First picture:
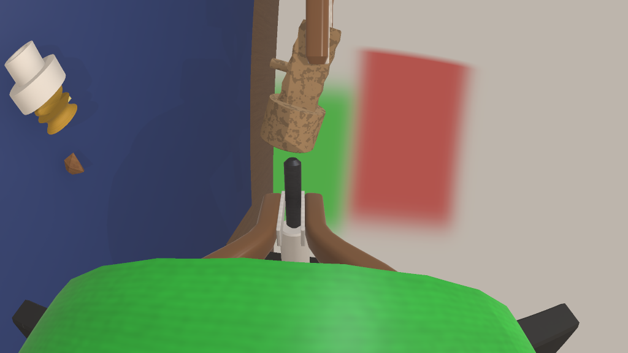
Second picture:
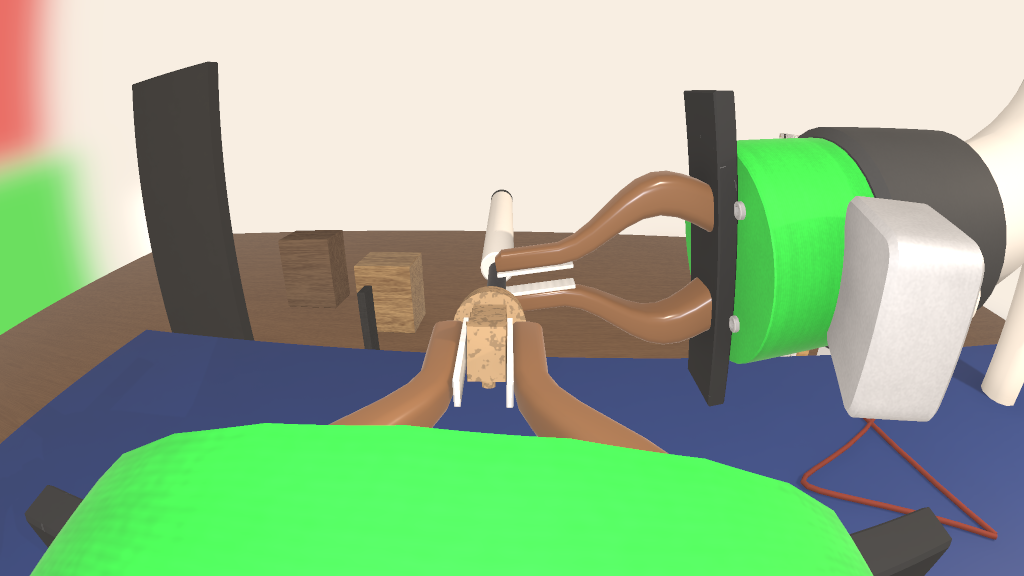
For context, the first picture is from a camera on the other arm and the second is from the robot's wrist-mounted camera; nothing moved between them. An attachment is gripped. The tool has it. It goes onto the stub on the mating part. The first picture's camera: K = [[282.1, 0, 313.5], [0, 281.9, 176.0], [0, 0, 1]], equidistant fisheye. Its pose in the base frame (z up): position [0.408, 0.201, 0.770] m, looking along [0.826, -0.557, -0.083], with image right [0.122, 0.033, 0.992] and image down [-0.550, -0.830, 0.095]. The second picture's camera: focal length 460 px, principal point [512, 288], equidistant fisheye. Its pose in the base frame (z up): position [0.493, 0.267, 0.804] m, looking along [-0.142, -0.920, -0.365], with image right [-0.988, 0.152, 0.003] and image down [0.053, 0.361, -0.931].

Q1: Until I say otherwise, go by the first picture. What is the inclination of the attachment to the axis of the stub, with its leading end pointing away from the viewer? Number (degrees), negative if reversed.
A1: 4
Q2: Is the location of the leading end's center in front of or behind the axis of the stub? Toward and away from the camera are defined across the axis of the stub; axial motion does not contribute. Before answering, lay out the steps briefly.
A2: The first picture: leading end at [286, 140], stub at [292, 158]
The second picture: leading end at [491, 319], stub at [495, 303]
Let g be the gap along the axis, d the offset away from the first picture's camera, and s the offset to the right in the first picture
s ≈ -1.5 mm
In the first picture it looks 5.8 mm out along the axis: 0.93 g + 0.37 d = 5.8
In the second picture it looks -0.9 mm across the axis (right is positive): -0.96 d - 0.27 s = -0.9
Solving: g = 5.7 mm, d = 1.4 mm
Answer: Behind
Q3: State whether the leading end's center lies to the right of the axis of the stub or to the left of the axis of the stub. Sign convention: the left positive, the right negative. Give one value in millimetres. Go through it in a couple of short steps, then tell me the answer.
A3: Leading end at [286, 140], stub at [292, 158]
Gap along the axis ≈ 5.7 mm
Pushed straight on, it lands at [287, 157]
Its miss has a component of 5.0 px to the left
Scale that way ≈ 3.25 px/mm
Offset = 5.0 / 3.25 = 1.5 mm
Answer: 1.5
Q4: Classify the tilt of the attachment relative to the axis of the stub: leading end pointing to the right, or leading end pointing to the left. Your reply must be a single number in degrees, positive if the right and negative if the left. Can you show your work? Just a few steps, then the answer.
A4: Leading end at [286, 140]
20 mm back along its center line: [306, 77]
If it were straight, that would be at [285, 73]
The difference has a component of 20.5 px to the right
At about 3.55 px/mm, that's 20.5 / 3.55 = 5.8 mm
Its tail end leans asin(5.8 / 20) = 17° that way, so its leading end points to the left
Answer: -17
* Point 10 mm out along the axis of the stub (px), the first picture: [291, 127]
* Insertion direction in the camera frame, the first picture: [-0.01, 0.90, 0.43]
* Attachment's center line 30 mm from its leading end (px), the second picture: [487, 347]
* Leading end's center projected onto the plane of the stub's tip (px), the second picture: [491, 309]
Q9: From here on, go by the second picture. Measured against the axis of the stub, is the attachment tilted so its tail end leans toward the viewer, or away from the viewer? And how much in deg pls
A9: Toward, 17°
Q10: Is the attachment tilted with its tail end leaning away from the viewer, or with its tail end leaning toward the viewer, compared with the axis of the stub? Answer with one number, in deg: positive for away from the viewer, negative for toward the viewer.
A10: -17
